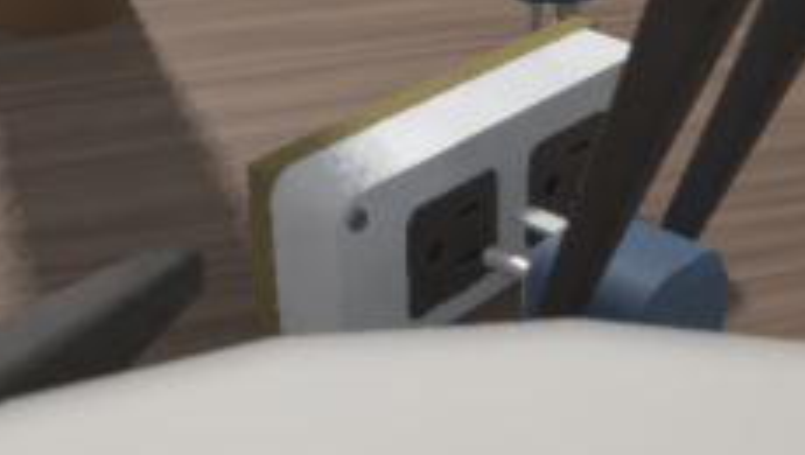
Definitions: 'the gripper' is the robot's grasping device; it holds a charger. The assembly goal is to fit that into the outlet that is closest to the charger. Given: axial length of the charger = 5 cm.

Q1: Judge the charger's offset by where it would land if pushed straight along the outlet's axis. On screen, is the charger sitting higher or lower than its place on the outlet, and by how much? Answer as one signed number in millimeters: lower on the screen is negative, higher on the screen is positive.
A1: +4 mm

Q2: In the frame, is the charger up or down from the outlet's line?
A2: It's up from the line in the frame.
